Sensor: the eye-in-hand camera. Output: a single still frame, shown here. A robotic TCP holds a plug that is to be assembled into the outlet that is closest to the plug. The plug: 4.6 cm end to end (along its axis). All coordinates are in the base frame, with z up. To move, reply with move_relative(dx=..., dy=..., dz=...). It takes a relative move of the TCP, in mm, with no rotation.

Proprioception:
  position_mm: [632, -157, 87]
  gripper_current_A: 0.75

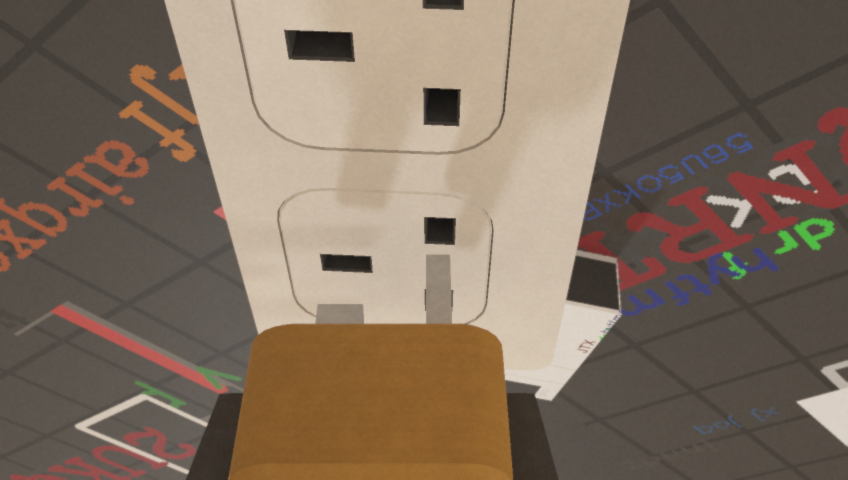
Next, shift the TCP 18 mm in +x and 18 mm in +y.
move_relative(dx=18, dy=18, dz=0)
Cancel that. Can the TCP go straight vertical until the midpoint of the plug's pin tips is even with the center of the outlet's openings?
move_relative(dx=0, dy=0, dz=-9)
